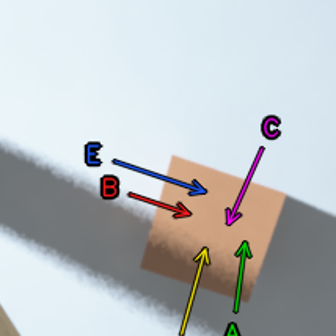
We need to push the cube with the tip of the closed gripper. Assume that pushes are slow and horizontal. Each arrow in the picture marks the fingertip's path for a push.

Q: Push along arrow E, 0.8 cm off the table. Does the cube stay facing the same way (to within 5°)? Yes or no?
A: No
